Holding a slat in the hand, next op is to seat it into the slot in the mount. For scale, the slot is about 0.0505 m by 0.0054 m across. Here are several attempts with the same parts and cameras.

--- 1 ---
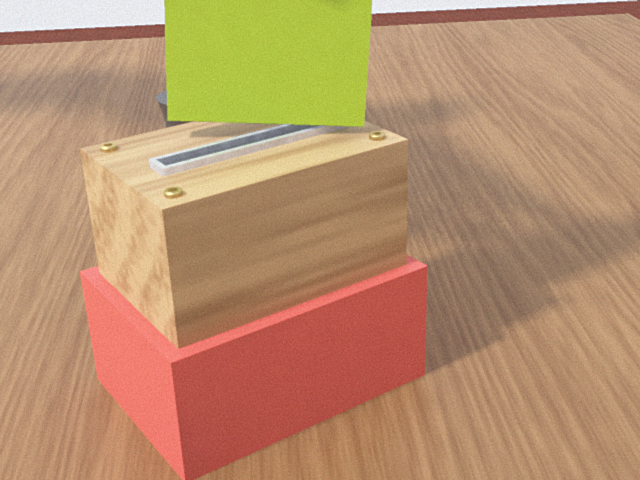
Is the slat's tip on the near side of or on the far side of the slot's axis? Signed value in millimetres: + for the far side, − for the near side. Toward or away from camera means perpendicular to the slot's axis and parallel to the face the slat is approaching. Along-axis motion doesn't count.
7
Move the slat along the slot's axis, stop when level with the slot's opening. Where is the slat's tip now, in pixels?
(267, 128)

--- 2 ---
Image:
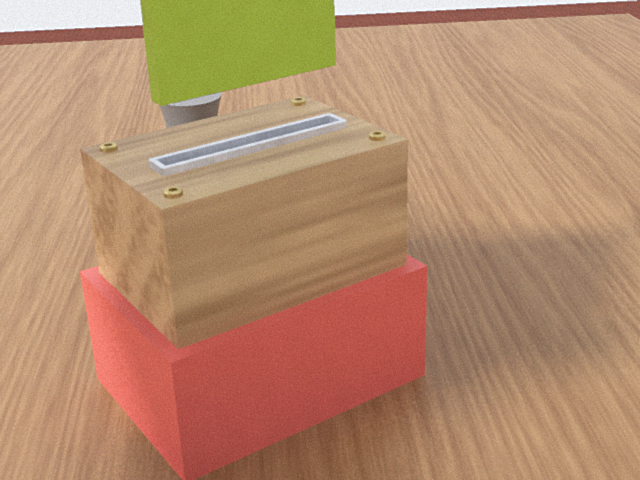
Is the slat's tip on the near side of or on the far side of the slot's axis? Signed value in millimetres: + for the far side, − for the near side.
0
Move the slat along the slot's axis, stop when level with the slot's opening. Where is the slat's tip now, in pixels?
(252, 139)

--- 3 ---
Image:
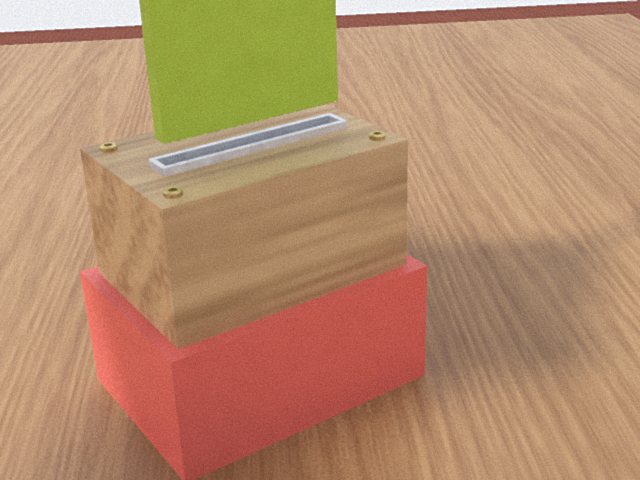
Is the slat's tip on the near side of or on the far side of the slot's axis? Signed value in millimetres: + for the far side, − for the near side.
0
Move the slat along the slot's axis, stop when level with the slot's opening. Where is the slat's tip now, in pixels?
(252, 139)

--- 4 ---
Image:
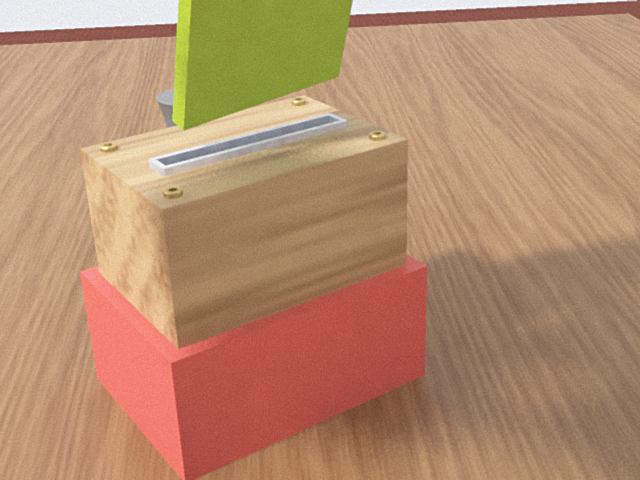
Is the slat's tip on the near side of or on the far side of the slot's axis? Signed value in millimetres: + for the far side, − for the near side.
8
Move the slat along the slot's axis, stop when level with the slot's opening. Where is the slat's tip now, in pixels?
(261, 128)

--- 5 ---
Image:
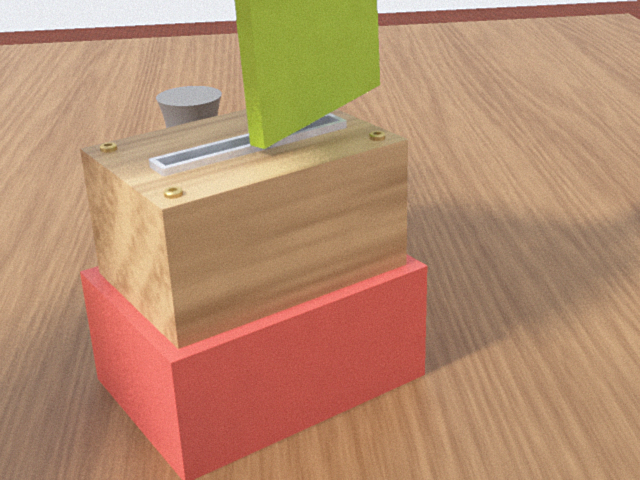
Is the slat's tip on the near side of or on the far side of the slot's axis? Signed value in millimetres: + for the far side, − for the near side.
12
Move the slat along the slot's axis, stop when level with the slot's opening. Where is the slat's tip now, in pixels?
(319, 120)

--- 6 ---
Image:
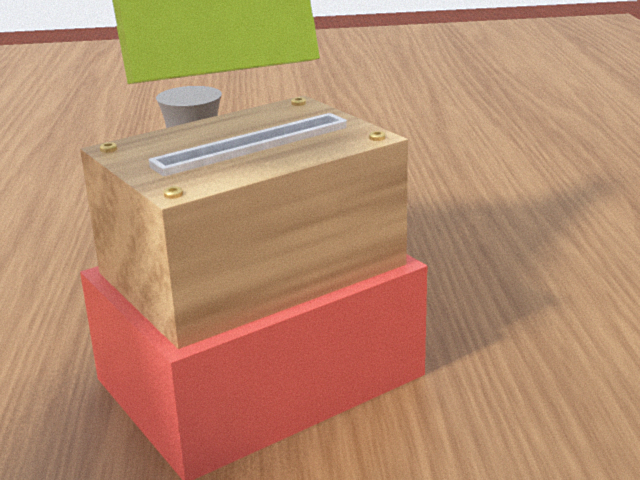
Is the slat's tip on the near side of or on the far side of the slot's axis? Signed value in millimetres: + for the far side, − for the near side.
3
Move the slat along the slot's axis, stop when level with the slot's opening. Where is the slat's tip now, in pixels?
(233, 136)

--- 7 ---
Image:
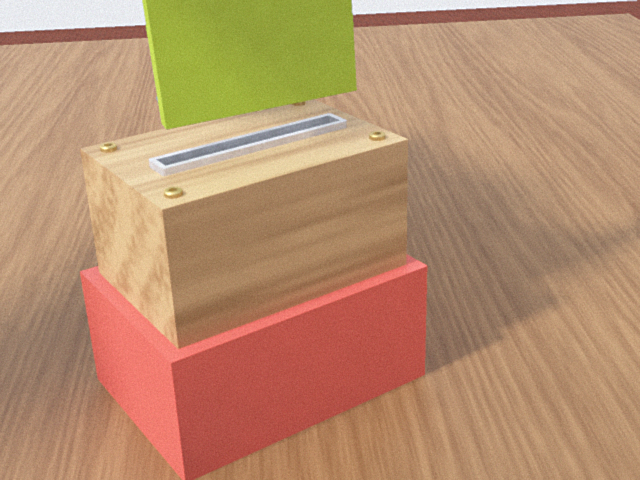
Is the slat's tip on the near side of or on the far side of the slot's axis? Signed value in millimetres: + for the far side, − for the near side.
2
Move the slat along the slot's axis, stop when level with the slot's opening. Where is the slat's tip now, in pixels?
(263, 136)
